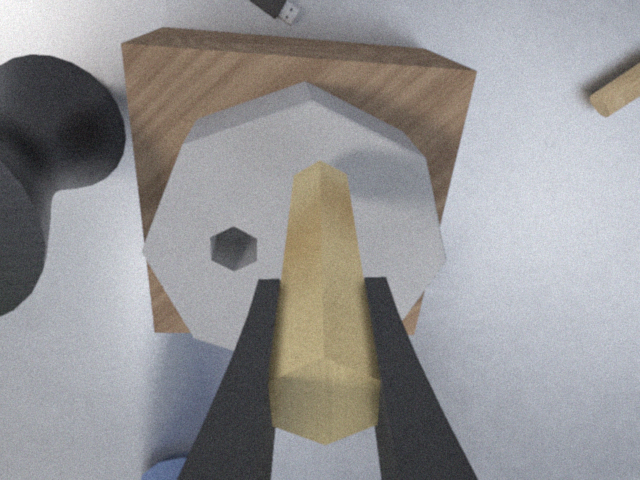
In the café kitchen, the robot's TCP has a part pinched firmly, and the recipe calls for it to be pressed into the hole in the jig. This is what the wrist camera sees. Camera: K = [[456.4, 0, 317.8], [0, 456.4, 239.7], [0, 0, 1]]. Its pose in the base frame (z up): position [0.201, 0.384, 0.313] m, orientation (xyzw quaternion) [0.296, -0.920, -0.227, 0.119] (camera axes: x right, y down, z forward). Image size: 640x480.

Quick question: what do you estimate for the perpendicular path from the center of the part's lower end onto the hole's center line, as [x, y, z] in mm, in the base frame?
[5.7, 38.8, 0.0]
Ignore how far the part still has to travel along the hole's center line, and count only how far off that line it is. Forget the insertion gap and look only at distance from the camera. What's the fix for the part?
Move it away from the camera.
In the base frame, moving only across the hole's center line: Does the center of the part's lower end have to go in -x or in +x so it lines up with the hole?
+x
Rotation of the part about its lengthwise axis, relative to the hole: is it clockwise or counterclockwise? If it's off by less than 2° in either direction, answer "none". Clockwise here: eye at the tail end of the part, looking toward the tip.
Counterclockwise
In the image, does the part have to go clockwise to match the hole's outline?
Yes.
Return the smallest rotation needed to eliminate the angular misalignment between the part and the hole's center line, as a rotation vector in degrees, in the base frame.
[2, -4, 0]
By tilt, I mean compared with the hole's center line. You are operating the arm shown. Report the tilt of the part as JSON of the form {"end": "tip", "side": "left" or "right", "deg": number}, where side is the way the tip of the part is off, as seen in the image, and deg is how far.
{"end": "tip", "side": "right", "deg": 5}
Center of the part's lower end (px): (320, 189)
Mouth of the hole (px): (233, 249)
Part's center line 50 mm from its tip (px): (322, 292)
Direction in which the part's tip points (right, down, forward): [0.00, -0.48, 0.88]
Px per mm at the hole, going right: 3.0
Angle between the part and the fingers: 0°
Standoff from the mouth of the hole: 15.5 mm
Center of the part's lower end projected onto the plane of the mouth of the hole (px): (316, 169)
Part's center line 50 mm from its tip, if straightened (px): (344, 293)
